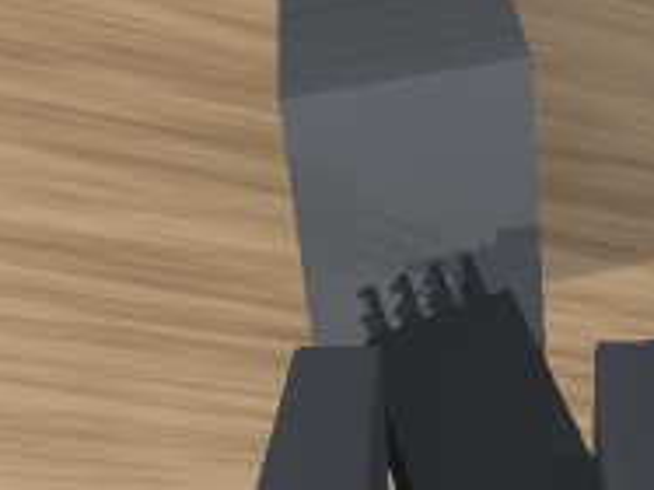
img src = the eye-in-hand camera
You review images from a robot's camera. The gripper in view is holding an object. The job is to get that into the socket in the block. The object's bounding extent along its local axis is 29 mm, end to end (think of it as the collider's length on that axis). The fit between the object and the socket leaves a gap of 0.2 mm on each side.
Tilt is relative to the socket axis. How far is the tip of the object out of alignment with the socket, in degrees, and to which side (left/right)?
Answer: 10.8 degrees, left

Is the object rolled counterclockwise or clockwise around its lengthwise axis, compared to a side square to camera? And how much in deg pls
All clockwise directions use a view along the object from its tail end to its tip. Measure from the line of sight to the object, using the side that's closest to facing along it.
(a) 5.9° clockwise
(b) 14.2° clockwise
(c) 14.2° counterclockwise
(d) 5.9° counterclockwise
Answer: b

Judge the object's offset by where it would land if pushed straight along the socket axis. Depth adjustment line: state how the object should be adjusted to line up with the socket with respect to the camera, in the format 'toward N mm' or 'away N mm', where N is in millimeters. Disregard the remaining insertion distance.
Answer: away 4.3 mm

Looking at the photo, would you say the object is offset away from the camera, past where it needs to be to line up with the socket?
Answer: No

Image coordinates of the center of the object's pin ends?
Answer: (418, 287)

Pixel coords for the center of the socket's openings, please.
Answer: (415, 297)

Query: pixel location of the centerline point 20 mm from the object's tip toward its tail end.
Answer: (487, 463)

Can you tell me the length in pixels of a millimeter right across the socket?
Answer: 9.4

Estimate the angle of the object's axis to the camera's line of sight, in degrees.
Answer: 48.6°

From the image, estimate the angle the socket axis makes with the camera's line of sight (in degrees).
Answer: 49.1°

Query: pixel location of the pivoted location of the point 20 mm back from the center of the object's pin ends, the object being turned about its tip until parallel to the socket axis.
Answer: (446, 481)

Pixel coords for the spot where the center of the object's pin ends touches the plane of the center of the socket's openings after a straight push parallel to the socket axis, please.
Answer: (415, 267)
